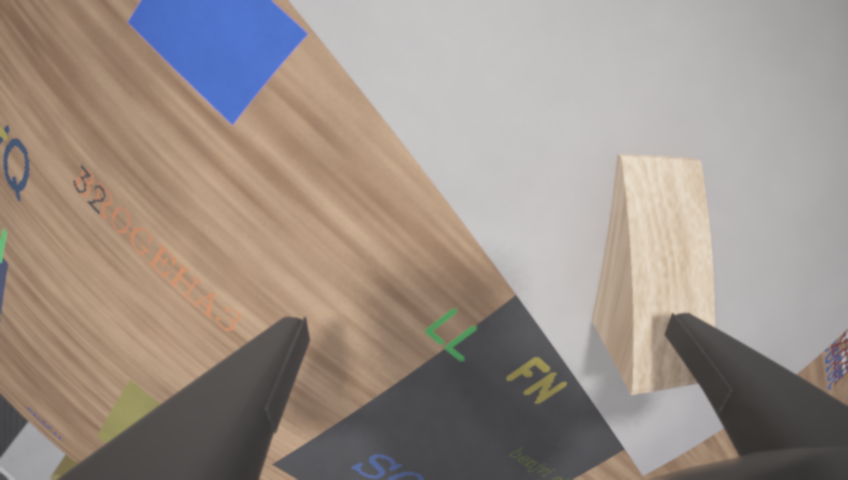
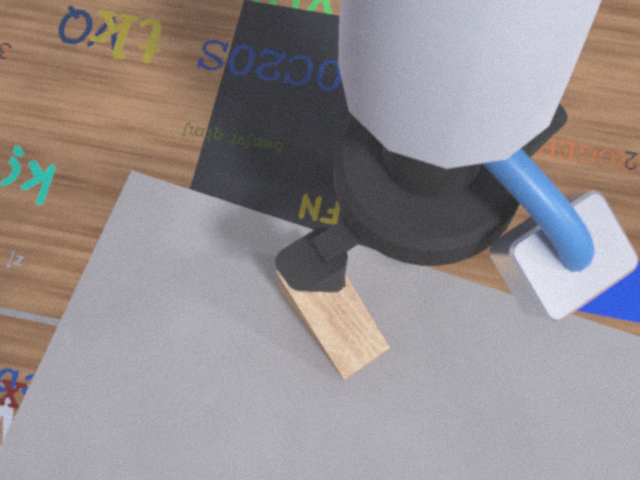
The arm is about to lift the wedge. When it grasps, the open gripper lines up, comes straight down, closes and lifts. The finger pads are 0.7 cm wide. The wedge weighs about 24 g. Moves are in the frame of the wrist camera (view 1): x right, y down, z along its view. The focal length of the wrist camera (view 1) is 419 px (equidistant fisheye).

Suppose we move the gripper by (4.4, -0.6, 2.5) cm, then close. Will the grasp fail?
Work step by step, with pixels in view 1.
Open fingertips: (476, 291) and (727, 284)
Their height above the table: 1.1 cm
Way in: clear.
The fingers overlap it by 2.0 cm from their tips.
Width at the pads: 2.9 cm
Once gripped, the pads press on it head-on.
Weight: about 24 g
Center of mass: (657, 285), 0.3 cm horizontally from the middle of where it's gripped
The pads can hold that.
Answer: No
